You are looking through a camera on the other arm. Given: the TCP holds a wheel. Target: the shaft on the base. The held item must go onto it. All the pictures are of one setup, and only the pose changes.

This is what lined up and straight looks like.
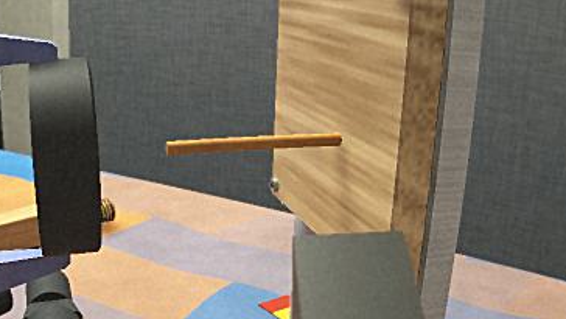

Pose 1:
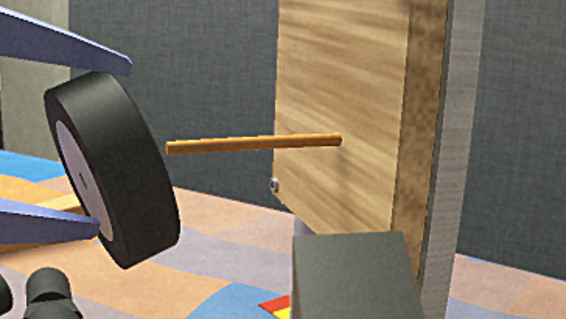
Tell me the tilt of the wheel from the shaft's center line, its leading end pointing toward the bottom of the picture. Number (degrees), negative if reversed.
-19.4

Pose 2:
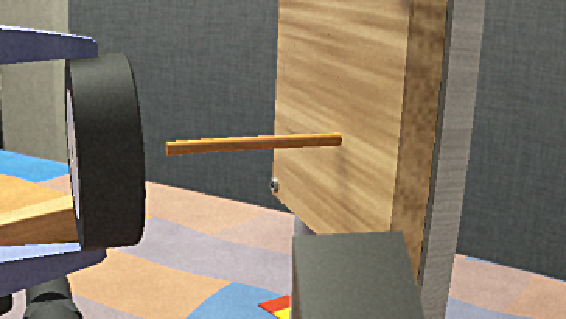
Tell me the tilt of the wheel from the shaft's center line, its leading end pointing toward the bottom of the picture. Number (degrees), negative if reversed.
-0.7

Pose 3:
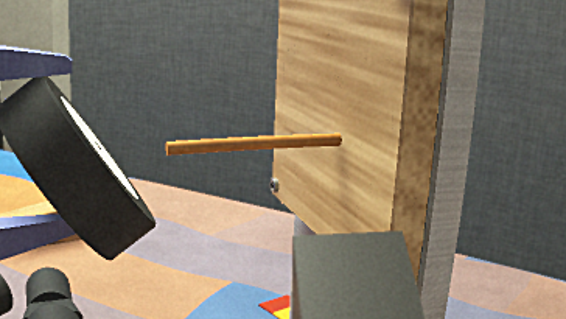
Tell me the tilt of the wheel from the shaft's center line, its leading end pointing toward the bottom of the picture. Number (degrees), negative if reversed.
-33.0

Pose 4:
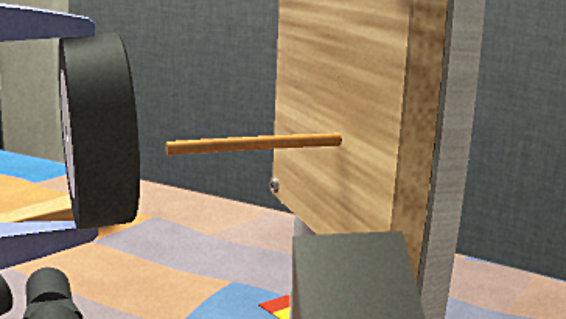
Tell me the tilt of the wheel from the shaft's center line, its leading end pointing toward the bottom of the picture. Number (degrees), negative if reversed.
-1.7

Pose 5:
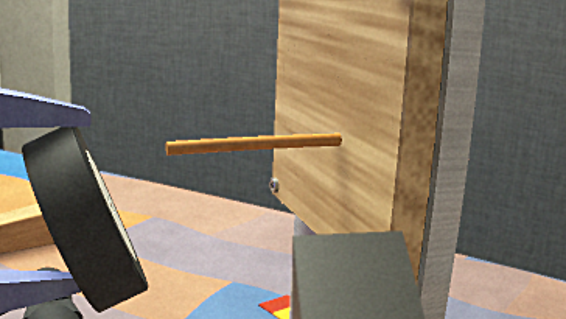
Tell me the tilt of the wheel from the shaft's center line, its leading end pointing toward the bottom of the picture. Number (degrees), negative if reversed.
-19.8

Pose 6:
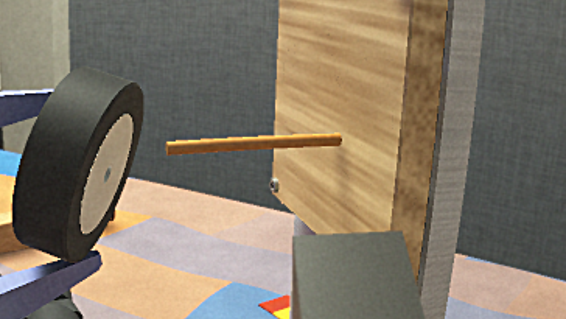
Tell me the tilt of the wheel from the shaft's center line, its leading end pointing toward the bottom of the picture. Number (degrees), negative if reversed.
23.5

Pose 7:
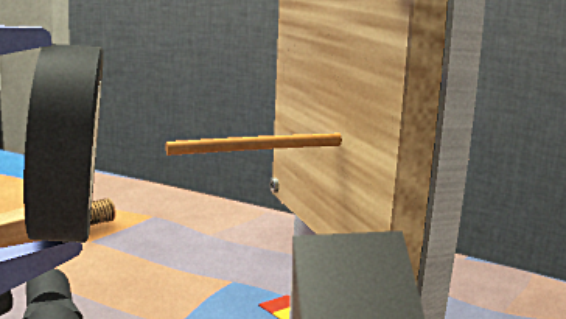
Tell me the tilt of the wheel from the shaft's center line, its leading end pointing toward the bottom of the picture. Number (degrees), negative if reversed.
8.4
